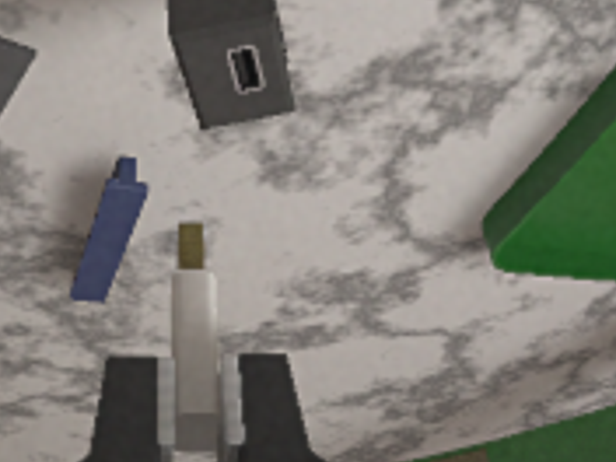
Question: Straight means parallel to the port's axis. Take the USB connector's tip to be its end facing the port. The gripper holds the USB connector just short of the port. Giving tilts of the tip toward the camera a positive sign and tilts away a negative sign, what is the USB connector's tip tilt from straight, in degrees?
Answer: -5°

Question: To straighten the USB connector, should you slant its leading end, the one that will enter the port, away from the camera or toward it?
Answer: toward

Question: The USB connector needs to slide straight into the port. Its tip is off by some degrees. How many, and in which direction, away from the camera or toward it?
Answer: 5 degrees, away from the camera.

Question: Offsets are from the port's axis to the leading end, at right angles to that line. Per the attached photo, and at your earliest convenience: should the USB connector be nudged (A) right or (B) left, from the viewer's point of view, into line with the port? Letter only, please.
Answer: A

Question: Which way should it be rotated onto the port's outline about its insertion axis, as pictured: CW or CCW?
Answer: CCW

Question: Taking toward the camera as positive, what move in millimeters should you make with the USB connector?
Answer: 2 mm

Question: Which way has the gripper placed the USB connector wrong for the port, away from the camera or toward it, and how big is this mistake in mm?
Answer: Away from the camera, 2 mm.

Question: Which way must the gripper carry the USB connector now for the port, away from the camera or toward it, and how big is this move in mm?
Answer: Toward the camera, 2 mm.
